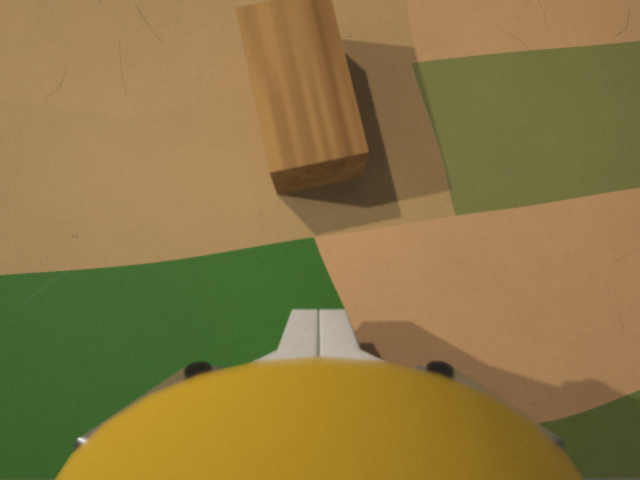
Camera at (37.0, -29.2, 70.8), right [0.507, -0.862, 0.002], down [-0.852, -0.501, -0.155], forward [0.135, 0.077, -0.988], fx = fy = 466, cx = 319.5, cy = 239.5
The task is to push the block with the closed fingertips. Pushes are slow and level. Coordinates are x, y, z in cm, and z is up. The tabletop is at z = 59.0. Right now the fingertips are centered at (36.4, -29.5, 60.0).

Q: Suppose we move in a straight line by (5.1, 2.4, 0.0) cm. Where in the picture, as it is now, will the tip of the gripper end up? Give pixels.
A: (338, 109)

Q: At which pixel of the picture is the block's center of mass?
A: (301, 97)

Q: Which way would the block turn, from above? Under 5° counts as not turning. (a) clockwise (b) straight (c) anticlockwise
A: c

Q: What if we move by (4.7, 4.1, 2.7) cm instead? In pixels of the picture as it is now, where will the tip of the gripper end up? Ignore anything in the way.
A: (257, 19)
